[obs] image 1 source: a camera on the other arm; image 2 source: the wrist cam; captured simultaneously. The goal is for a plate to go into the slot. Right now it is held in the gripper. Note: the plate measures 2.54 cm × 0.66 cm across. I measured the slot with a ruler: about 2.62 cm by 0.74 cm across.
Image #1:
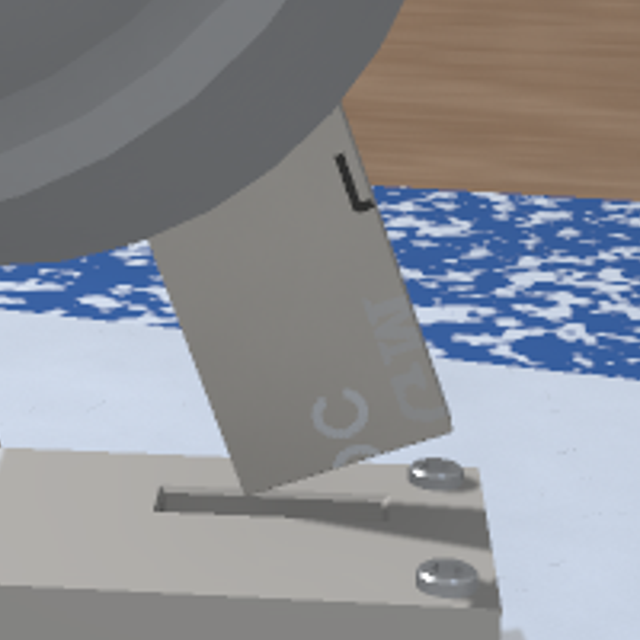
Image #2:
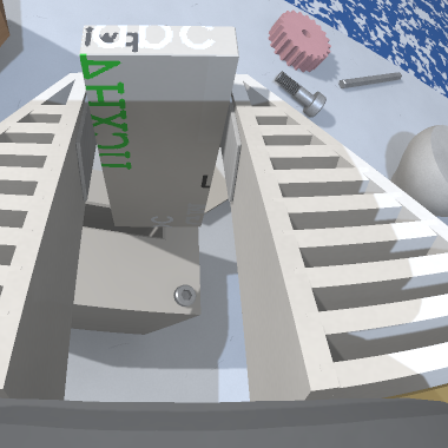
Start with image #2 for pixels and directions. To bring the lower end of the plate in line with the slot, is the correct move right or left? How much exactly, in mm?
Left, 8.8 mm
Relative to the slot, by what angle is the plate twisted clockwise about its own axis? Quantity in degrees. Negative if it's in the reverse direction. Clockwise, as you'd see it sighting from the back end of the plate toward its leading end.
0
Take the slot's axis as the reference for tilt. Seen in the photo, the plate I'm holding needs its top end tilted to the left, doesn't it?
No
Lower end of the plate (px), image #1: x=348, y=455
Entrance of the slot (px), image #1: x=272, y=503
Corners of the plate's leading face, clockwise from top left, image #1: x=248, y=477, x=450, y=414, x=453, y=432, x=245, y=497
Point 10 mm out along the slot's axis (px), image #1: x=274, y=423
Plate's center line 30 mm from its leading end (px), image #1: x=262, y=221
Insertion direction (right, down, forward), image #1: [-0.01, 0.96, 0.28]
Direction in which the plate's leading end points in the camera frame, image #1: [0.35, 0.91, 0.23]
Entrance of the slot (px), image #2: x=123, y=220
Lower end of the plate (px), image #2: x=157, y=216
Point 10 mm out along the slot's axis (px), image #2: x=133, y=208
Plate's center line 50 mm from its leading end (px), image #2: x=158, y=128
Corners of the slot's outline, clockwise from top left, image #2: x=82, y=202, x=163, y=215, x=163, y=237, x=80, y=225
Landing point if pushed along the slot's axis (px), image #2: x=150, y=223
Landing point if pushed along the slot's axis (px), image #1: x=346, y=506
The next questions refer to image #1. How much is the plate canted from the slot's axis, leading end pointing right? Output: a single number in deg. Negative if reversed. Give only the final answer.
21
